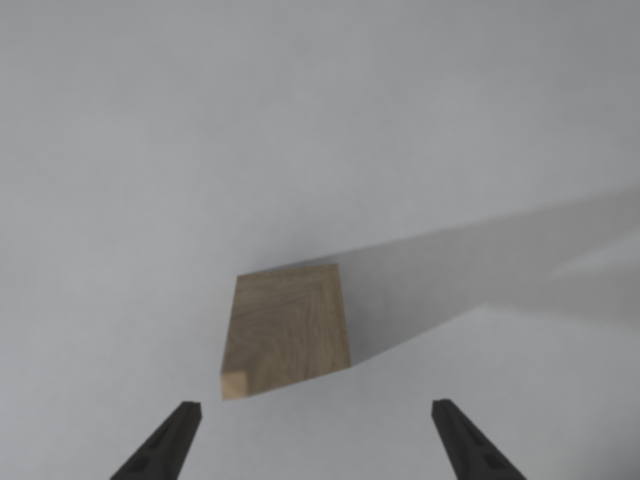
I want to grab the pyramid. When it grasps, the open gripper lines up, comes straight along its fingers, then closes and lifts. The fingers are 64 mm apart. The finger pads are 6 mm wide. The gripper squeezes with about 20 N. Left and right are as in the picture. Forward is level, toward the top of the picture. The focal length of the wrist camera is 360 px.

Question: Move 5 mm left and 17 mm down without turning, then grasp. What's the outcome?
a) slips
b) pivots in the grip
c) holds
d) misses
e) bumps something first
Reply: d

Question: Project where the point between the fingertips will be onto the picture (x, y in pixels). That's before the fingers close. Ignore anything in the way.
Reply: [302, 393]

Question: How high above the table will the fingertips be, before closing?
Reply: 50 mm

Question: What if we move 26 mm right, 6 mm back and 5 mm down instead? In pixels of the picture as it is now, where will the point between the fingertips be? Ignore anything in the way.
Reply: [406, 423]

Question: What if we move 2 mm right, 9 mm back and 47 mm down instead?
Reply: [320, 395]

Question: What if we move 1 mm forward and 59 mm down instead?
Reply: [316, 364]

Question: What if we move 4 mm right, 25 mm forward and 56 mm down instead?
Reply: [324, 309]

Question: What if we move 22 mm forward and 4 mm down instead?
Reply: [317, 327]

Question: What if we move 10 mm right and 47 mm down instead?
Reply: [340, 372]
